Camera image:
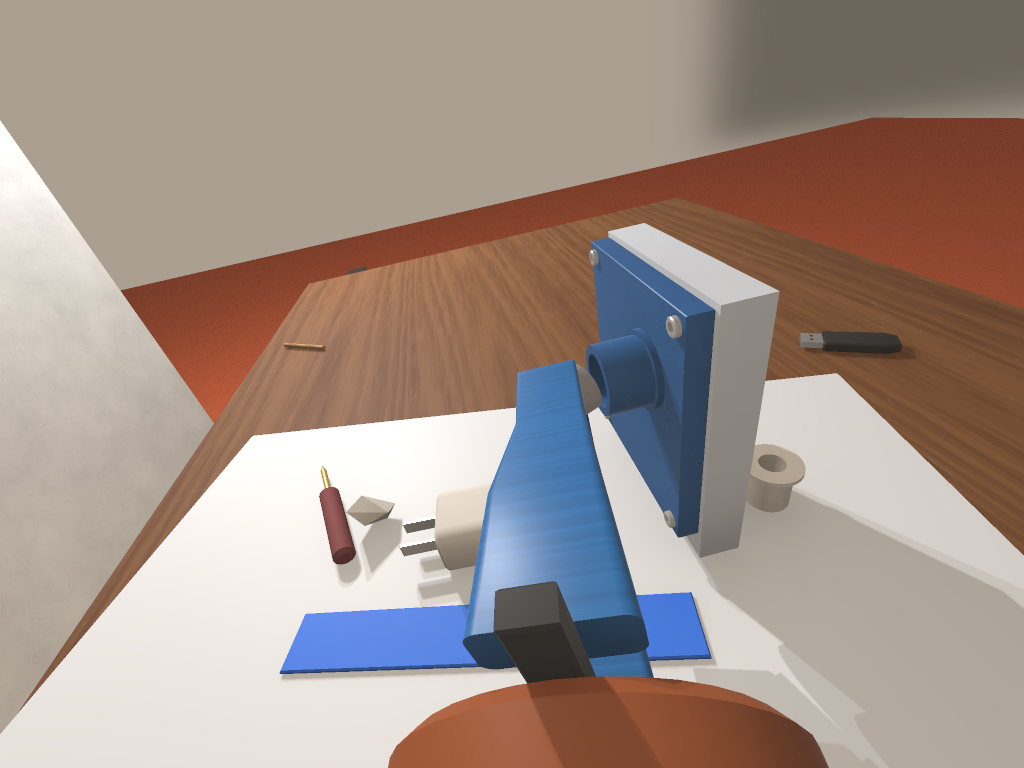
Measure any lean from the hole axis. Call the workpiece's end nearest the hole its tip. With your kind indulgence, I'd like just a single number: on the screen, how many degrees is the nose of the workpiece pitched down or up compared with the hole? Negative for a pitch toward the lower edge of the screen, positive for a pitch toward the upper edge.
+16.6°
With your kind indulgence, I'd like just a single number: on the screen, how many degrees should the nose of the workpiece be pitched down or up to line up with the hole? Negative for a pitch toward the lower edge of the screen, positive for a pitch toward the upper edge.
-16.6°
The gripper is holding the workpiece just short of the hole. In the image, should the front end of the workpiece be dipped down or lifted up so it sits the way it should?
down
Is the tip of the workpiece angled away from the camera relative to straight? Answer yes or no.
yes
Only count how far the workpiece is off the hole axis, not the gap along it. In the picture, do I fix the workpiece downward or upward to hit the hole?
Fix it upward in the picture.
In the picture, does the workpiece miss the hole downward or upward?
It misses downward in the picture.
